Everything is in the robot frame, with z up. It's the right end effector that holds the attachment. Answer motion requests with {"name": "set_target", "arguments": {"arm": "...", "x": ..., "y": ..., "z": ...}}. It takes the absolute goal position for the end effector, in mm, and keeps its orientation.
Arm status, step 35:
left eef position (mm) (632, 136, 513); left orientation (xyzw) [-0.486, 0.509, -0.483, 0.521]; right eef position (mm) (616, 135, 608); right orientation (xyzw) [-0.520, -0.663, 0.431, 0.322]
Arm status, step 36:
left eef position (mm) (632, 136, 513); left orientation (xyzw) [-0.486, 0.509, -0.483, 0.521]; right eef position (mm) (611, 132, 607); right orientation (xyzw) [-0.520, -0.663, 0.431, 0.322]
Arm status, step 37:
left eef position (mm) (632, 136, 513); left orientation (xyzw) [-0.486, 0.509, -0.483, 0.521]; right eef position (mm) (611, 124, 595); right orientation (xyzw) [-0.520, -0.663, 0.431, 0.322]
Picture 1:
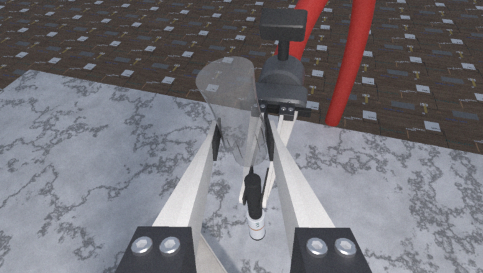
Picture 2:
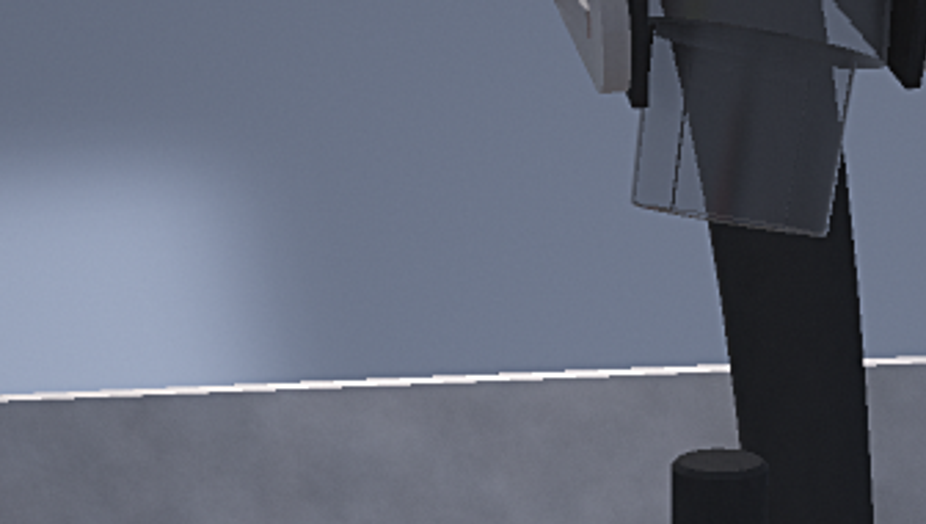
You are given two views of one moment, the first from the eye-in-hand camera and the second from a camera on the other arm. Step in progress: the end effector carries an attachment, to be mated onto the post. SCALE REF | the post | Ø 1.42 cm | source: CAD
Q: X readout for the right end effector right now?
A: 611 mm
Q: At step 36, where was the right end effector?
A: (611, 132, 607)
